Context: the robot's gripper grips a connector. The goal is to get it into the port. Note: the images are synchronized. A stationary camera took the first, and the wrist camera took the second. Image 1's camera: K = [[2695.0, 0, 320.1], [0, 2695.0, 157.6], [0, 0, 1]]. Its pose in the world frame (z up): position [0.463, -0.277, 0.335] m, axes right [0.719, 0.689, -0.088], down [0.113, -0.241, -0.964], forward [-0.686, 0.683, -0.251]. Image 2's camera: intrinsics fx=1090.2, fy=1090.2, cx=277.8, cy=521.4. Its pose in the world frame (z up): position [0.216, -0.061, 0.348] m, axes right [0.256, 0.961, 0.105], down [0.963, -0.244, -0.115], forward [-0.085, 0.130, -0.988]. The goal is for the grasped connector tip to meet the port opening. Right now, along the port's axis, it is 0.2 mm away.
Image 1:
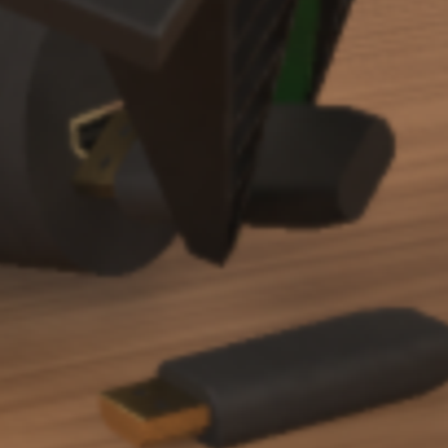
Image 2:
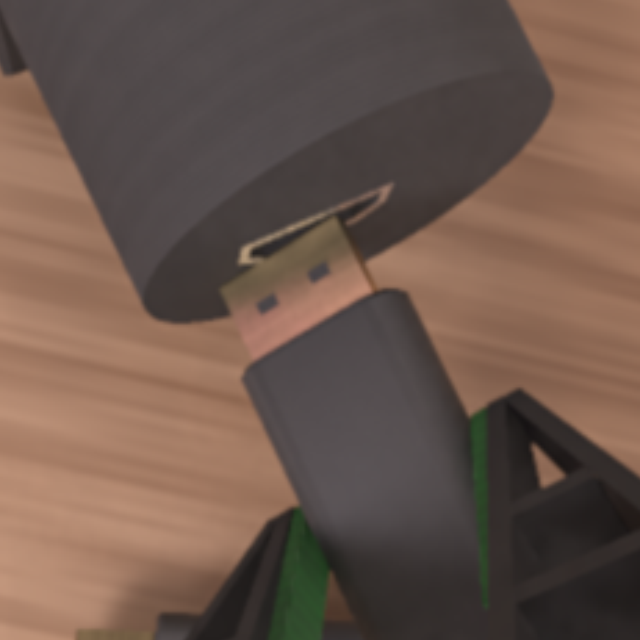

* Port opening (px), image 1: (107, 129)
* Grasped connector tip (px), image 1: (98, 157)
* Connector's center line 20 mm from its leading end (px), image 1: (212, 162)
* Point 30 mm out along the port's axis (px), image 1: (284, 142)
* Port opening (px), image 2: (313, 228)
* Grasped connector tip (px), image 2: (283, 253)
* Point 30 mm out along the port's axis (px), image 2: (448, 501)
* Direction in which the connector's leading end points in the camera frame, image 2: [-0.42, -0.90, 0.10]
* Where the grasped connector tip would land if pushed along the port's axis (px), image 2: (282, 251)
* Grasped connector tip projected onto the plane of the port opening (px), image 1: (97, 156)
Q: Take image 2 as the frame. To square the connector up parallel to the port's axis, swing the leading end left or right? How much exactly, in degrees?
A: 1° left
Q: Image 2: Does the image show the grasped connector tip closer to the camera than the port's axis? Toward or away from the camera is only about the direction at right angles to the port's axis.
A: No
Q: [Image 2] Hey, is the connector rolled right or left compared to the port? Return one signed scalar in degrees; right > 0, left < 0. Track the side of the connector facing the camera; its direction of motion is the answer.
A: -31
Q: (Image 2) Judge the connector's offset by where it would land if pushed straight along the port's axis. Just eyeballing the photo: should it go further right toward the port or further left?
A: It should go further right.
